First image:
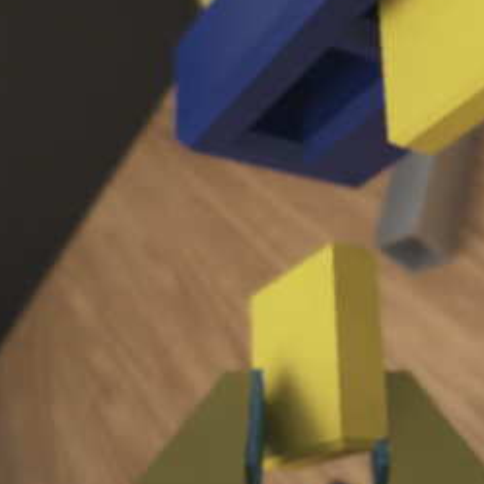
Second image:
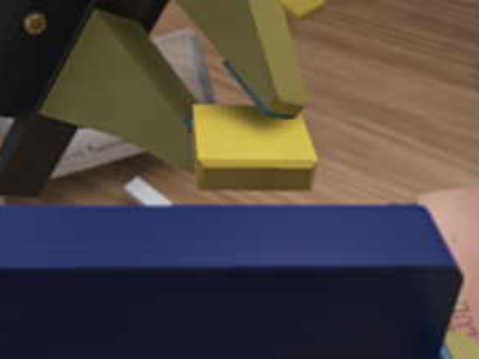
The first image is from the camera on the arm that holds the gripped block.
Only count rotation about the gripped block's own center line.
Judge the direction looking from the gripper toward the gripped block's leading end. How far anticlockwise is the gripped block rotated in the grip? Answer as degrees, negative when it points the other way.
-30
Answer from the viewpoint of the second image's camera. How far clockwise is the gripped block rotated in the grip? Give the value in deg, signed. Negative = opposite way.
-30
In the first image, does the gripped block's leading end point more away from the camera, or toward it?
Away
